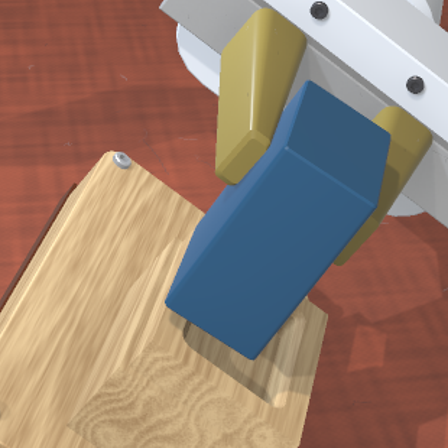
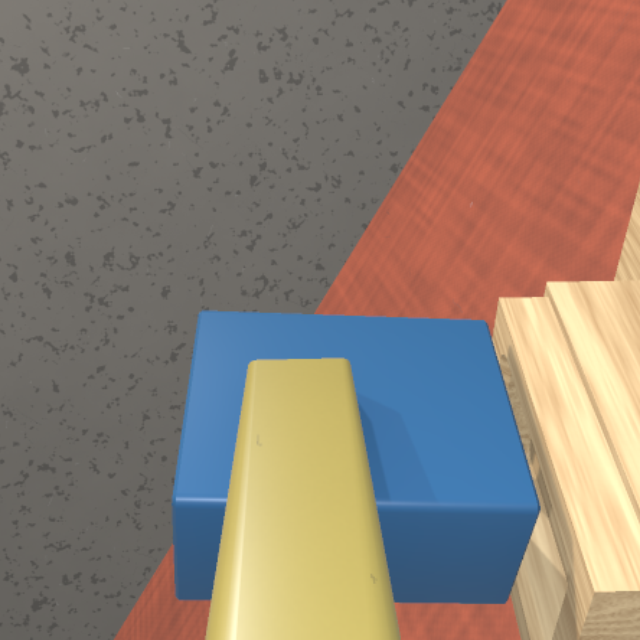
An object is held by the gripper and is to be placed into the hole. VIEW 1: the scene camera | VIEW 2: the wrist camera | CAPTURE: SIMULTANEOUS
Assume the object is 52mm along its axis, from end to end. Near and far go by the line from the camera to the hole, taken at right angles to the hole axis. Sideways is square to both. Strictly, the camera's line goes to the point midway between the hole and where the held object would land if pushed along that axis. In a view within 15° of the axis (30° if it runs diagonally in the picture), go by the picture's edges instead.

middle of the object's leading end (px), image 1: [223, 291]
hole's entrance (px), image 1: [247, 326]
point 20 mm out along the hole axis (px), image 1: [295, 274]
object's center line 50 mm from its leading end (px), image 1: [335, 147]
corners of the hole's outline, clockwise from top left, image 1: [219, 254], [300, 314], [277, 404], [187, 339]
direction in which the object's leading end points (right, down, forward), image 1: [-0.57, 0.76, 0.30]
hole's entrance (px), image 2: [519, 499]
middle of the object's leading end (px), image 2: [496, 451]
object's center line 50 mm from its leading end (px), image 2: [202, 444]
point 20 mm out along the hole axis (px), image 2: [407, 502]
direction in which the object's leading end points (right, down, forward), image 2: [1.00, 0.05, 0.06]
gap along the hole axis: 5.1 mm
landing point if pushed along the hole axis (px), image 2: [526, 451]
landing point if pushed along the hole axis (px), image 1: [211, 305]
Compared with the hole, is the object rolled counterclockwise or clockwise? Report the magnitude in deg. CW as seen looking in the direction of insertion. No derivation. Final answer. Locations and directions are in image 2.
0°
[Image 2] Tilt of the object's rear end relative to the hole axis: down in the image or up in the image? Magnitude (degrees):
up, 2°
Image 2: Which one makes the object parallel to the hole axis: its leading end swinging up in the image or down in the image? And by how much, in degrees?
up, 2°
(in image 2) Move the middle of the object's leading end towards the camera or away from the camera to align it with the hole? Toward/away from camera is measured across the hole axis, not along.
away
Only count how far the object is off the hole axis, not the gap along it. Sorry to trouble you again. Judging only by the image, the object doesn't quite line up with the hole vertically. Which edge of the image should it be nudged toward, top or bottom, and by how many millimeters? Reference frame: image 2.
Bottom, 7.6 mm
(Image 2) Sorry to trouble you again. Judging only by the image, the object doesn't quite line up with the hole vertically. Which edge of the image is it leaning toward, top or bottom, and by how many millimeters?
Top, 7.6 mm
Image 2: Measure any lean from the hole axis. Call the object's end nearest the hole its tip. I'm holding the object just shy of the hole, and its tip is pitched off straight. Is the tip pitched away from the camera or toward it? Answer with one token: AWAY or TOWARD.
AWAY
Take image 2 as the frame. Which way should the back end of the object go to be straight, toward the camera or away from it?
Away from the camera, by 3°.
